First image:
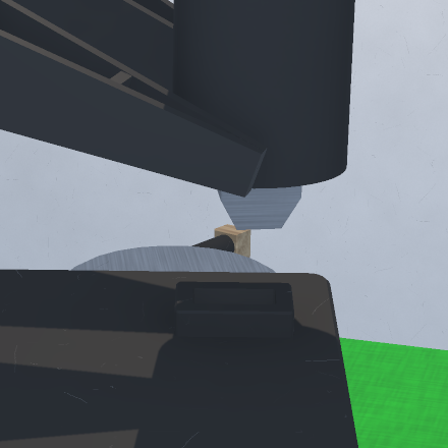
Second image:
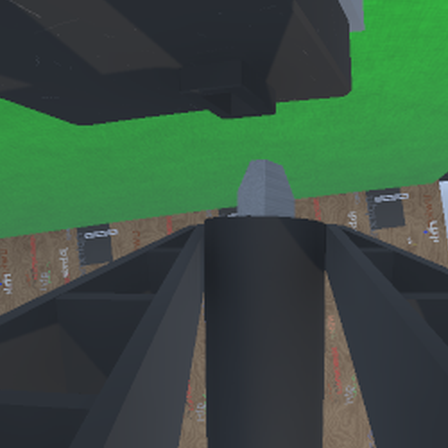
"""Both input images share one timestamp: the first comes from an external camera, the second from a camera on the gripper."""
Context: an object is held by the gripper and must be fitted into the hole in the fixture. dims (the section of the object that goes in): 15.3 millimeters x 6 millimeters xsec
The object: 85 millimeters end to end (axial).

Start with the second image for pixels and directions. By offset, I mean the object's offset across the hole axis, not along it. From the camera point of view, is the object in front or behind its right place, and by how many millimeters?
Behind, 2.0 mm
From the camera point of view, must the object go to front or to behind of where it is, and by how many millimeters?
To front, 2.0 mm
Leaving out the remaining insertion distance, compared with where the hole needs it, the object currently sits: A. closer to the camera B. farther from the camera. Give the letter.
B
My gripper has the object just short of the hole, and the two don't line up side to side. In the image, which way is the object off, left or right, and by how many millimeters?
Right, 7.3 mm
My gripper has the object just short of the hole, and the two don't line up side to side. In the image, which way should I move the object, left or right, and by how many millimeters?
Left, 7.3 mm
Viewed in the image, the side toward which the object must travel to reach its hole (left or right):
Left
